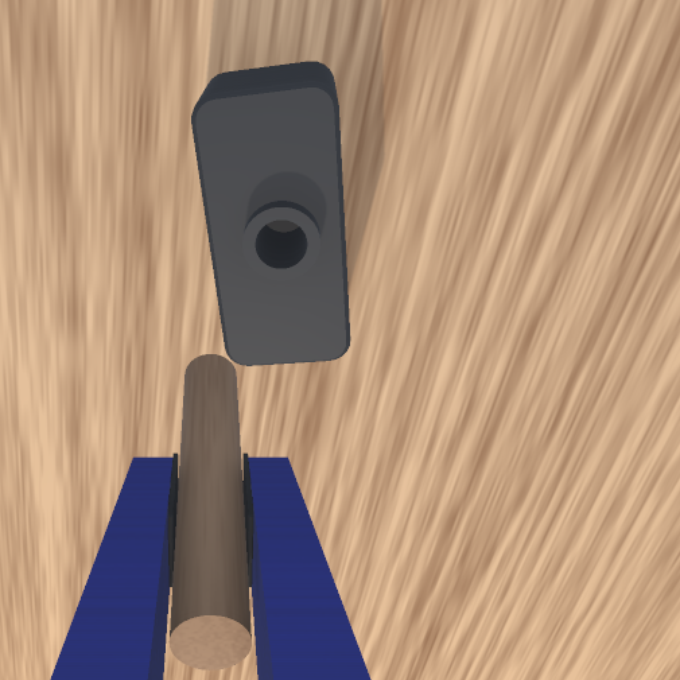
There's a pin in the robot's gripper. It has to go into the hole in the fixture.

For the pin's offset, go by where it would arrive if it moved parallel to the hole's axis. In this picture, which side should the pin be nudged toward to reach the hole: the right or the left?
It should be nudged toward the right.

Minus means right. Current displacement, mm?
10.5 mm

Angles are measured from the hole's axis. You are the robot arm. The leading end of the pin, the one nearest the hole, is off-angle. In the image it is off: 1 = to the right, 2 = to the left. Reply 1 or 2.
2

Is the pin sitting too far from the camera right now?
Yes

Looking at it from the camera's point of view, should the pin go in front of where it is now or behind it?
front

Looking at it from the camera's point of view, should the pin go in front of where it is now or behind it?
front
